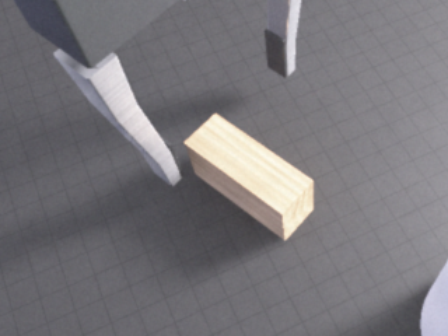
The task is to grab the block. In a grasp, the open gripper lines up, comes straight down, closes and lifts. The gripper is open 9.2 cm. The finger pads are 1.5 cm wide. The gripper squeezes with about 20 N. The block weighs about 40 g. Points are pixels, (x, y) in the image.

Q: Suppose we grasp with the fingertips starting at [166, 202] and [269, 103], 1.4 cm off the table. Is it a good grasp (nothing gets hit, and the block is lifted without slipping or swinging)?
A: Yes.
